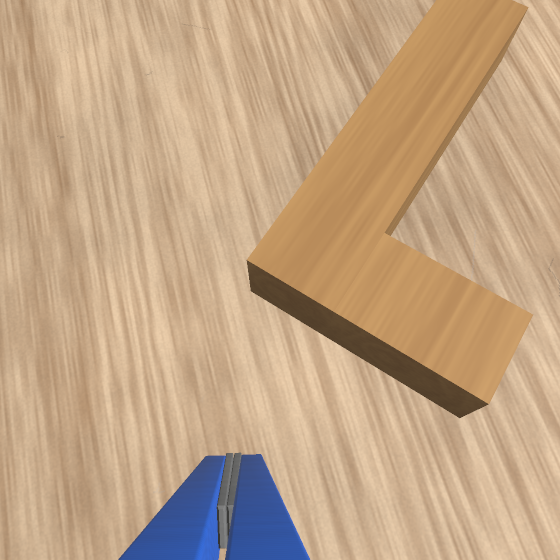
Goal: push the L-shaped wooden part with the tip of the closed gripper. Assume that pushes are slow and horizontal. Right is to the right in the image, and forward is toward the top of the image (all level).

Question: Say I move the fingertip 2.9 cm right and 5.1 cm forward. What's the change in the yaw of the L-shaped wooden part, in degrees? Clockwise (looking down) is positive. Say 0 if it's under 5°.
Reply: 0

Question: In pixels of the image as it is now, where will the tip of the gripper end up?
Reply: [350, 269]

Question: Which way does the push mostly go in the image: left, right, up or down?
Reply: up

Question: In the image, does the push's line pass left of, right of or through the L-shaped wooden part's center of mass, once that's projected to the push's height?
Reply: Through it

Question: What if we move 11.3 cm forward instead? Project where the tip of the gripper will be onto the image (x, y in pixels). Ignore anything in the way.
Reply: [246, 84]

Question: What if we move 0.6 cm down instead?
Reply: [236, 471]

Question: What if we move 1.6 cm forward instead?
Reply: [236, 400]

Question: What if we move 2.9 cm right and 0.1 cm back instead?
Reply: [359, 474]

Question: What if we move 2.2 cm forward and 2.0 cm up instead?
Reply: [228, 353]
